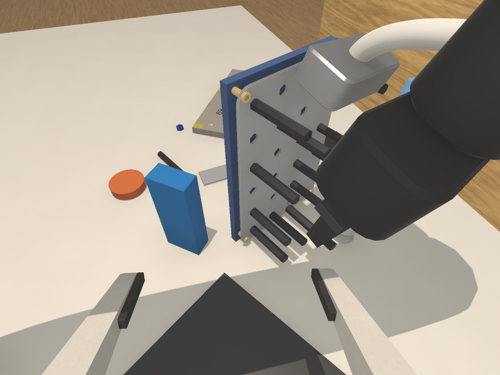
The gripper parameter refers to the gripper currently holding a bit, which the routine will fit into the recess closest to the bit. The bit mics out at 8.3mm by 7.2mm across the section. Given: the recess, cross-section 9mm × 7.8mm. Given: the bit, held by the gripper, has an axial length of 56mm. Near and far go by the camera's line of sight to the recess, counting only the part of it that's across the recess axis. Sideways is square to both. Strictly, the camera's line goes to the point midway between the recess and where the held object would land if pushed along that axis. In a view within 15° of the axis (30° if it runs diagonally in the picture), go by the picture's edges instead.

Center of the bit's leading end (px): (287, 207)
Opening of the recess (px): (273, 196)
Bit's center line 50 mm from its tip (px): (328, 242)
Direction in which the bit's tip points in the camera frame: [-0.62, -0.56, 0.55]
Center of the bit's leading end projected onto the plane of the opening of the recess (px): (274, 197)
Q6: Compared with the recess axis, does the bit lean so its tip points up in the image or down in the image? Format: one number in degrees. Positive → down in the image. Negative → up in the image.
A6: -1.9
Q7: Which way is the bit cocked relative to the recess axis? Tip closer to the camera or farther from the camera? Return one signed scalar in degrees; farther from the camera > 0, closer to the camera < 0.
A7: +2.7
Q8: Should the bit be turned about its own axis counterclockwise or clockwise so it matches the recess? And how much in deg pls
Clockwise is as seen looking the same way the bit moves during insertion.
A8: Unclear from this view: somewhere between 22.0° clockwise and 31.0° counterclockwise. I'd look again from closer, or from another side.
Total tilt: 3.3°
